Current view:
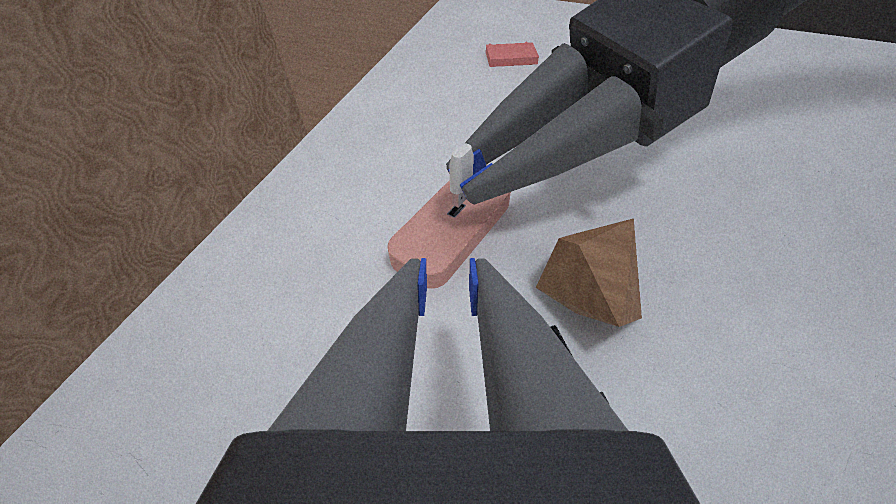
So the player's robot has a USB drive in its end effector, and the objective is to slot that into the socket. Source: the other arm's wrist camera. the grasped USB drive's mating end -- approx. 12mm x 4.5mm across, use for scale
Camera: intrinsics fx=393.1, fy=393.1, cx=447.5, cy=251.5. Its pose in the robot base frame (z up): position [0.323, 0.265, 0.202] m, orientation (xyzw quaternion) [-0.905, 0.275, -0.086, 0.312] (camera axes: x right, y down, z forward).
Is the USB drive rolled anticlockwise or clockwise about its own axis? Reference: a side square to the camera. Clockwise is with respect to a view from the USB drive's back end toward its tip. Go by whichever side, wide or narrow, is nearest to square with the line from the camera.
clockwise
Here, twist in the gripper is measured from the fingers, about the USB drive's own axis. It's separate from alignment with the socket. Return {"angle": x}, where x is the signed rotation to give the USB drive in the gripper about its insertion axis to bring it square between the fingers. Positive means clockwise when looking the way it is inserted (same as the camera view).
{"angle": 27}
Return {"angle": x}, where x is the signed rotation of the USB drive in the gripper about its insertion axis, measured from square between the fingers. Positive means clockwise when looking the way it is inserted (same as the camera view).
{"angle": -27}
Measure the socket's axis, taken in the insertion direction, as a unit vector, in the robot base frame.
[0.00, 0.00, -1.00]
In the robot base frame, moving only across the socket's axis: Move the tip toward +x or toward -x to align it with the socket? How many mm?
+x, 2.3 mm
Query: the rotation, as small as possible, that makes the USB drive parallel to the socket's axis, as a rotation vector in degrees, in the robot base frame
[0, 0, 0]
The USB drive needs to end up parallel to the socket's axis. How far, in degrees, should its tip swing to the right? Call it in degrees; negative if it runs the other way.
0
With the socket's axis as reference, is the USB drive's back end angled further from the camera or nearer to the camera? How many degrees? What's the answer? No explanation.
0°
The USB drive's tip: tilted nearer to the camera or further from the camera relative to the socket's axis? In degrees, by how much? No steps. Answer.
0°
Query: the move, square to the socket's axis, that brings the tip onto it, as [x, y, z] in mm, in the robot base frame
[2.3, 8.2, 0.0]
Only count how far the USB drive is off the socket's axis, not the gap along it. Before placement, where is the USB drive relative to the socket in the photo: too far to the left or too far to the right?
It's too far to the right.
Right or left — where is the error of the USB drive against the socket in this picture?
Right
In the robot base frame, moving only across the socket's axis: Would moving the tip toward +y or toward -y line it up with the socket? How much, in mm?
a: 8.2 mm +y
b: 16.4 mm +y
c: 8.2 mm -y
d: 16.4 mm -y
a
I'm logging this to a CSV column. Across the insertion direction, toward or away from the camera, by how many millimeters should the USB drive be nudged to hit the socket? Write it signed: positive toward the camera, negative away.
-8.0
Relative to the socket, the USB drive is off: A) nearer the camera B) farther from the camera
A
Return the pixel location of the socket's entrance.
(456, 209)
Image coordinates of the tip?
(461, 200)
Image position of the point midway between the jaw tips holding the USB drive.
(457, 185)
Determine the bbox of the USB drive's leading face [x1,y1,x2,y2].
[452, 193, 469, 207]
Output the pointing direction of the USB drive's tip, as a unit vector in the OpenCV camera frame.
[0.02, 0.61, 0.79]
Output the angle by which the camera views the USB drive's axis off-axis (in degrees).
45°
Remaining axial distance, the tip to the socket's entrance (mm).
16.3 mm
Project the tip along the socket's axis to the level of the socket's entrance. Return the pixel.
(460, 218)
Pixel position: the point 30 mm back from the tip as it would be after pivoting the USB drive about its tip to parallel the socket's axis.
(461, 161)
